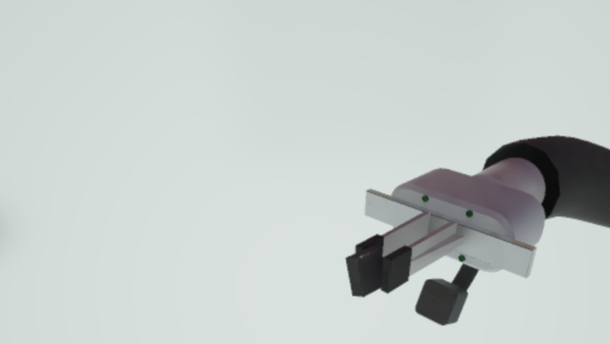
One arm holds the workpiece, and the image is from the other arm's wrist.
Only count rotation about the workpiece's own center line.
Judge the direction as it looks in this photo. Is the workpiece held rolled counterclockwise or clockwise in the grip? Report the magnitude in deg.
counterclockwise, 19.6 degrees

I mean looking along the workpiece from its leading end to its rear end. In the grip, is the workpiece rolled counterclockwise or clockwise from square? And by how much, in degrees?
counterclockwise, 19.6 degrees

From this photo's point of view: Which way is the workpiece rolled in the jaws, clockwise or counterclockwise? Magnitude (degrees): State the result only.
counterclockwise, 19.6 degrees
